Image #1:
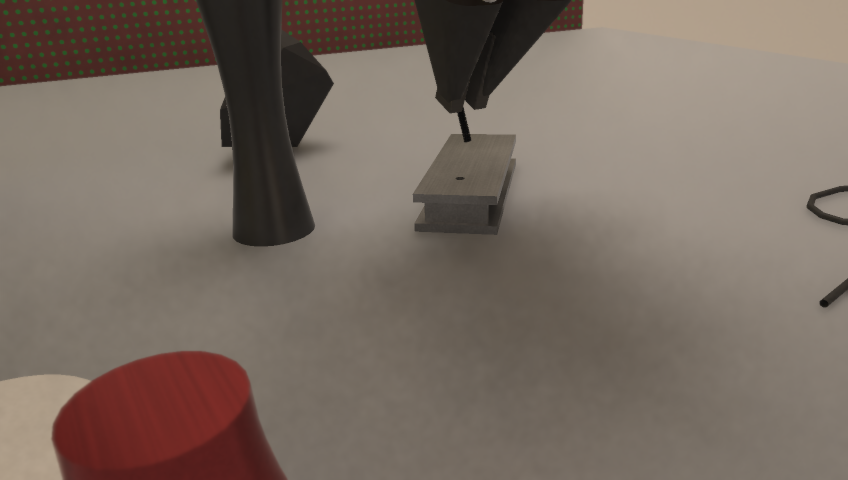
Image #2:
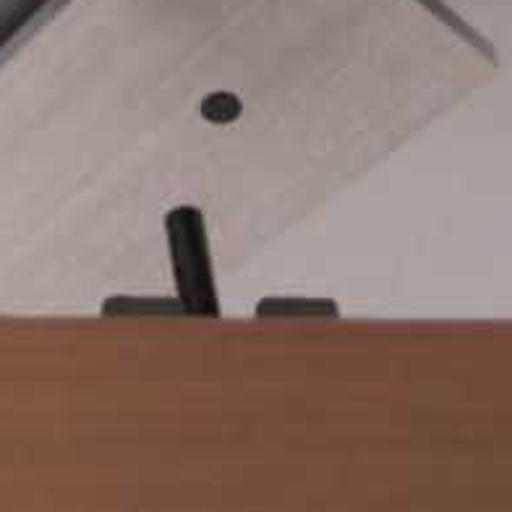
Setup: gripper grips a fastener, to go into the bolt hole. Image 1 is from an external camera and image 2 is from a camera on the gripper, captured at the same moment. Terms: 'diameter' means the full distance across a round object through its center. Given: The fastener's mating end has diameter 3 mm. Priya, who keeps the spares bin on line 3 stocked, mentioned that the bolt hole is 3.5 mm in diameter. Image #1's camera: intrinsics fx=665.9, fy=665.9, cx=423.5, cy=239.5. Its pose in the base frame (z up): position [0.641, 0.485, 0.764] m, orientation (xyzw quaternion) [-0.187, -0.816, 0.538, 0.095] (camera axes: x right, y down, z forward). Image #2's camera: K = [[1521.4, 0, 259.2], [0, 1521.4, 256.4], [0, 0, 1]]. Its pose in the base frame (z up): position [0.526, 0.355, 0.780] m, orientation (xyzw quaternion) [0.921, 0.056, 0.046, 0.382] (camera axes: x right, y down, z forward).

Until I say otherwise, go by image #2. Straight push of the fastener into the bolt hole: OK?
Not yet. Swing the fastener's tail end 7° to the left and 11° nearer to the camera, pivoting on its tip. Shift the fastener 3.1 mm to the right and 1.0 mm further from the camera. Then push it straight in.
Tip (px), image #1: [467, 141]
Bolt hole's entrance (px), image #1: [460, 178]
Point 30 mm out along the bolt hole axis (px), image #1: [458, 96]
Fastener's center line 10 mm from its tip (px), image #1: [461, 114]
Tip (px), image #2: [183, 216]
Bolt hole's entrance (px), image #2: [220, 107]
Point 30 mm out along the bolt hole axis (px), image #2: [231, 396]
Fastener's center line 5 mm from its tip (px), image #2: [193, 272]
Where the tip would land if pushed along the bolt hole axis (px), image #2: [182, 98]
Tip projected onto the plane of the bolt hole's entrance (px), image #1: [468, 177]
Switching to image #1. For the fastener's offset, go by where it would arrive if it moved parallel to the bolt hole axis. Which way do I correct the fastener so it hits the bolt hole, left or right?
left
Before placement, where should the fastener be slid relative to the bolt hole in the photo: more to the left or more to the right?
It should be slid more to the left.
